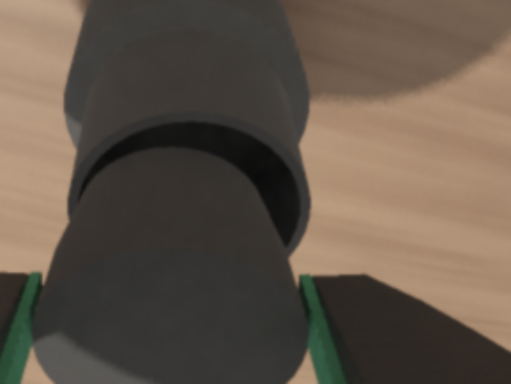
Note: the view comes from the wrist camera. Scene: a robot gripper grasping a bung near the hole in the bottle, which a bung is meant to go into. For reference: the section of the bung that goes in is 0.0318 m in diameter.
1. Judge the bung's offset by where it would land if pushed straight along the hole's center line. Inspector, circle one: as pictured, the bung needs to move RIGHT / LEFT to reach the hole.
Right

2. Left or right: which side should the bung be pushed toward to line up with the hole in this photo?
right

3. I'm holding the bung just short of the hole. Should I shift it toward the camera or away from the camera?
I should shift it toward the camera.
